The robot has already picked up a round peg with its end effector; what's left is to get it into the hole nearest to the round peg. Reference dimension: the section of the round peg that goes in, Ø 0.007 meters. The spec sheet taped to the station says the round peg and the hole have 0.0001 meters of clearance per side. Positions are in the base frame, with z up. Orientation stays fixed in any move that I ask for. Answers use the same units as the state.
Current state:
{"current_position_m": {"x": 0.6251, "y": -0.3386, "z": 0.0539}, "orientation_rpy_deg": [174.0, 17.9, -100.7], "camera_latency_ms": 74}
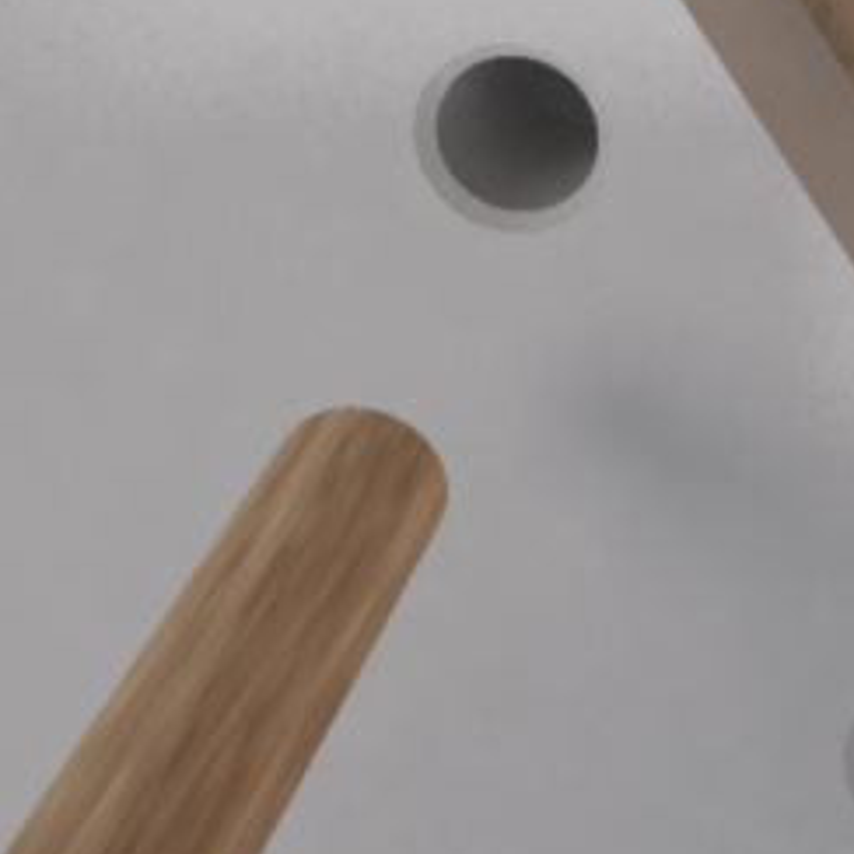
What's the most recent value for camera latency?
74 ms

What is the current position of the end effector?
{"x": 0.6251, "y": -0.3386, "z": 0.0539}

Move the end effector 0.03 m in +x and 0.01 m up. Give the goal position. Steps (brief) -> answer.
Now at {"x": 0.6251, "y": -0.3386, "z": 0.0539}
Move by {"x": 0.0300, "y": 0.0000, "z": 0.0100}
x: 0.6251 + 0.0300 = 0.6551
y: -0.3386 + 0.0000 = -0.3386
z: 0.0539 + 0.0100 = 0.0639
Answer: {"x": 0.6551, "y": -0.3386, "z": 0.0639}
